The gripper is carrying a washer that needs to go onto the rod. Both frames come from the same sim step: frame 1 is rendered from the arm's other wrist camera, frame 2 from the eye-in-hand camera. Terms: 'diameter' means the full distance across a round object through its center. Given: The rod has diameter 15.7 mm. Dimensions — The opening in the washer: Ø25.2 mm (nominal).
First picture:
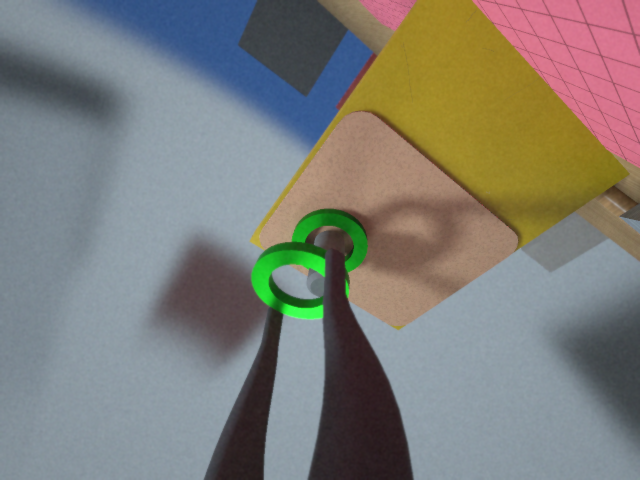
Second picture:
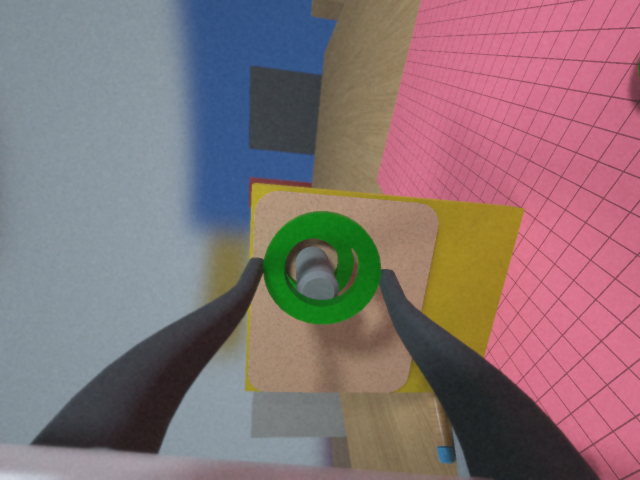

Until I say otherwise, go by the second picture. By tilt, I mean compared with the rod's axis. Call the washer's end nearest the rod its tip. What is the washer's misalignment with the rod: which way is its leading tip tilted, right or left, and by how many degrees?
Right, 5 degrees

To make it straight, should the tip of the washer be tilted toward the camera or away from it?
The tip should be tilted 2° toward the camera.

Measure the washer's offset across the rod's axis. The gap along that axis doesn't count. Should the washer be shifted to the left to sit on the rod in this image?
Yes

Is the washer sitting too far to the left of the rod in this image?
No

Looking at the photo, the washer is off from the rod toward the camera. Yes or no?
Yes

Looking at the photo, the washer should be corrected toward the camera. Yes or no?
No

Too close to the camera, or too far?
Too close.
